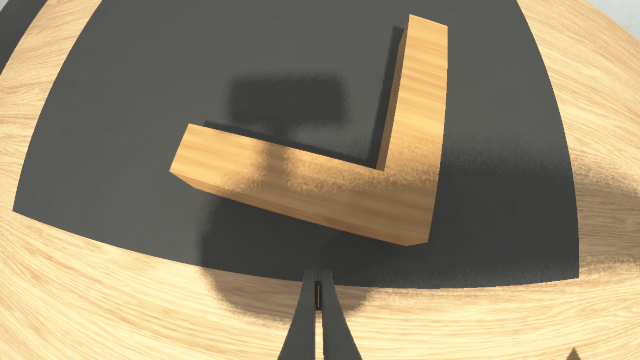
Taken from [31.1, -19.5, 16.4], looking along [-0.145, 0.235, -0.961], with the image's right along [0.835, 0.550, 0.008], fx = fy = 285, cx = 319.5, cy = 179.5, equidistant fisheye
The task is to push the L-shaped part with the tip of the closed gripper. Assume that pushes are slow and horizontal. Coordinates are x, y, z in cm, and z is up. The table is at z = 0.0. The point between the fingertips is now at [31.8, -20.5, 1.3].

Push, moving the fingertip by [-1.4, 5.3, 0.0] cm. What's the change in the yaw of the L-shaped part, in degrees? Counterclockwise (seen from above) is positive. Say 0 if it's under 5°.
0

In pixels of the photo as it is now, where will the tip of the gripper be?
[350, 185]

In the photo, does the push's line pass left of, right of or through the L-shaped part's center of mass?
Through it

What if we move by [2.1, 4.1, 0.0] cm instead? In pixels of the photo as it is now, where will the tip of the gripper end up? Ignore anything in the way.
[392, 239]

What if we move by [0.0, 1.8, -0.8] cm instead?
[336, 253]

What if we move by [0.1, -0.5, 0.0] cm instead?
[314, 291]
